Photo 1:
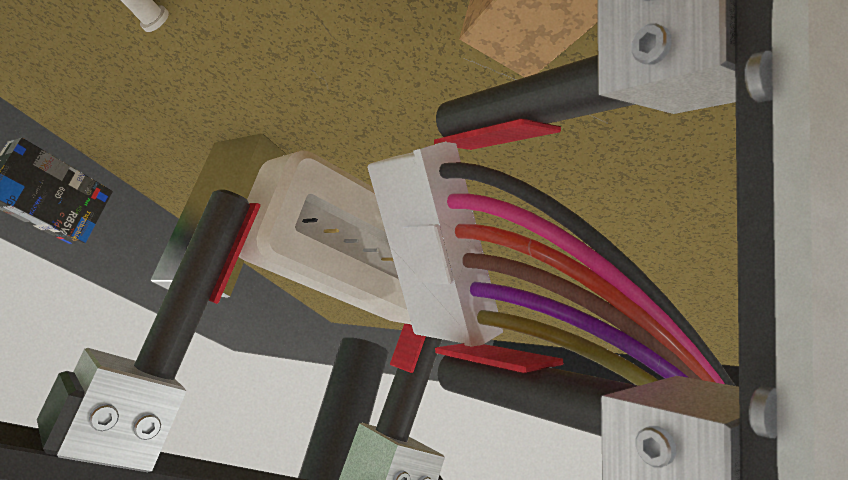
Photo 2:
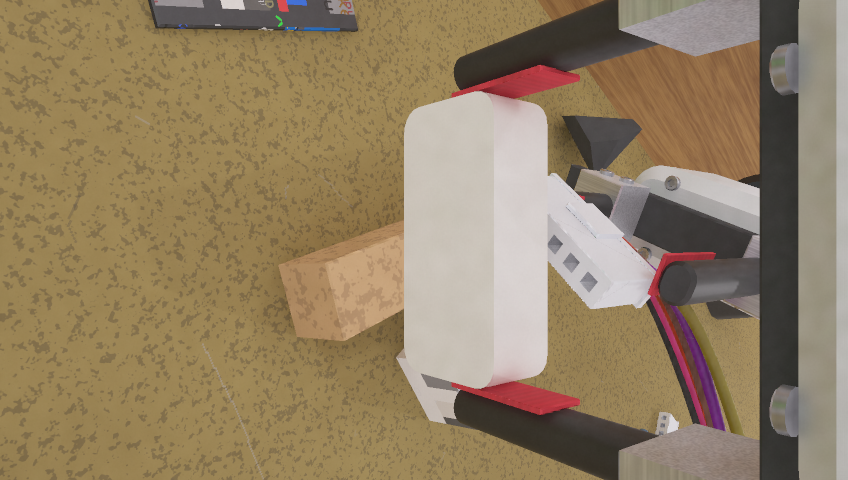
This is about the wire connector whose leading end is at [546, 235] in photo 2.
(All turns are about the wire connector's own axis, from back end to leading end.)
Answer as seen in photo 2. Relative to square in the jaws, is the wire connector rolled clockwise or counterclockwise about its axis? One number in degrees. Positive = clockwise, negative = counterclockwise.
+18

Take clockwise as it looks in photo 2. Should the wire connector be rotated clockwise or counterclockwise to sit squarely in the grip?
Counterclockwise

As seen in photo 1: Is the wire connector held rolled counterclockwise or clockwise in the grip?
Counterclockwise

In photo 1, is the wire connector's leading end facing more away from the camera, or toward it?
Away

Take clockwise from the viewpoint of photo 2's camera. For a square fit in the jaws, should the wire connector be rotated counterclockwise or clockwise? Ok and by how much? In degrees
Counterclockwise, 18 deg
